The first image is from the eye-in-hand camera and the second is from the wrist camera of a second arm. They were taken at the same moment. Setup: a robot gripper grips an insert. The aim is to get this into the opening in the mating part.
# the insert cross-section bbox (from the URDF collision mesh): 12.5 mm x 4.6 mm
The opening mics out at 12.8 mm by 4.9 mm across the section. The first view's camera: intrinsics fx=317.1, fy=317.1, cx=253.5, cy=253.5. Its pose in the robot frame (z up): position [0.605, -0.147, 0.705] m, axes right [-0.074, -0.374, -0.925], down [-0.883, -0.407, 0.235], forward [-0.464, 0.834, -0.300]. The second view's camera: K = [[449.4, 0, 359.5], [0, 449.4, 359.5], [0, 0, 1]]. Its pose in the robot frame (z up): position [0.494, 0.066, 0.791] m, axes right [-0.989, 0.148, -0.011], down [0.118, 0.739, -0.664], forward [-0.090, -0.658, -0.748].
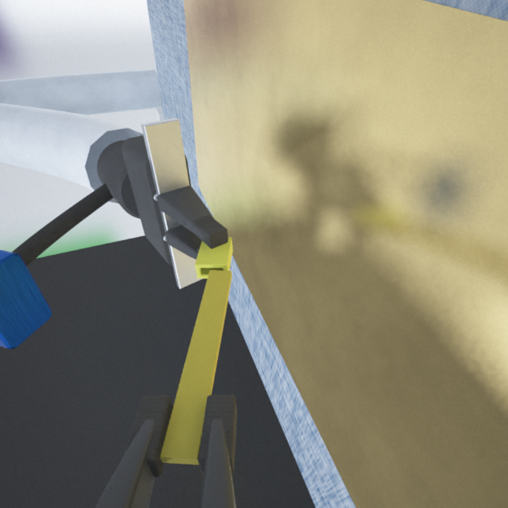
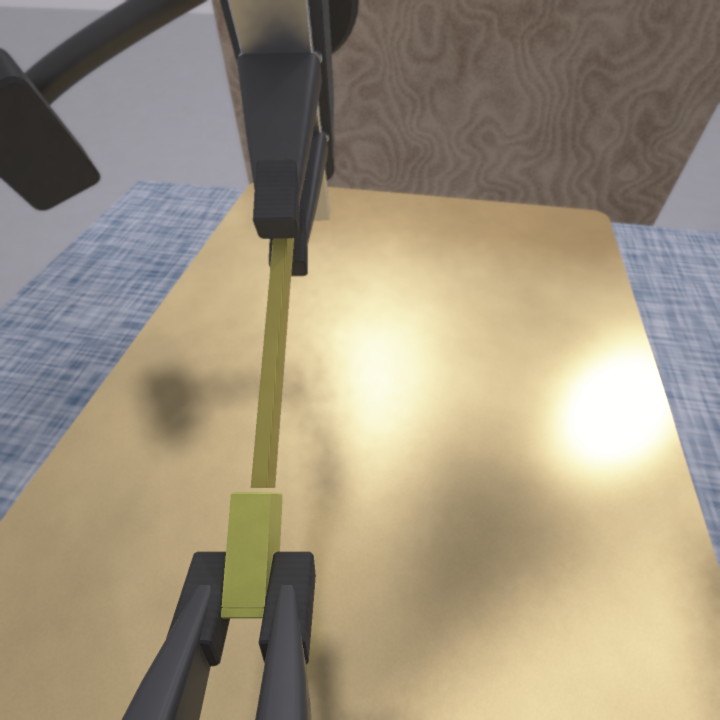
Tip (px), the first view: (220, 273)
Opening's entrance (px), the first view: (211, 271)
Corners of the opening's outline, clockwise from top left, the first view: (200, 268), (222, 268), (223, 275), (201, 275)
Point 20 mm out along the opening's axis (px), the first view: (206, 296)
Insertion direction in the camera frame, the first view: [0.03, -0.59, 0.81]
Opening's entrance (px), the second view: (258, 492)
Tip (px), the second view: (263, 487)
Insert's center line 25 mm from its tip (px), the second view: (270, 401)
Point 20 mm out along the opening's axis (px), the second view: (263, 419)
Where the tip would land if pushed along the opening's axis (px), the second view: (263, 492)
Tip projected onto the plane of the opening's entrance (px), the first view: (221, 272)
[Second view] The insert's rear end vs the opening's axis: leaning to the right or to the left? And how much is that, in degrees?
Right, 1.2°
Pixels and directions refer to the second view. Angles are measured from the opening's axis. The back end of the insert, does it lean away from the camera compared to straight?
No
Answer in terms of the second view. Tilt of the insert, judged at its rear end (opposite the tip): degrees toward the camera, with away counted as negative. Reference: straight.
1.9°
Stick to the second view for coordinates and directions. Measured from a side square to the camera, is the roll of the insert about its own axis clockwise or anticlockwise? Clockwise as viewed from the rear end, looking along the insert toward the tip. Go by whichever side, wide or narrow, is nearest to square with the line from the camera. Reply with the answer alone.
Clockwise
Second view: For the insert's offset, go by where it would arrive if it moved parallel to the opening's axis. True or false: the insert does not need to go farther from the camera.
True
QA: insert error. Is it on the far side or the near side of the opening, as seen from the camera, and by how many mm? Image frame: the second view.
Far side, 5.2 mm
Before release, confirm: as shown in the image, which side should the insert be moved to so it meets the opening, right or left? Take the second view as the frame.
Left
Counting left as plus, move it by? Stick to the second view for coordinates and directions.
1.2 mm
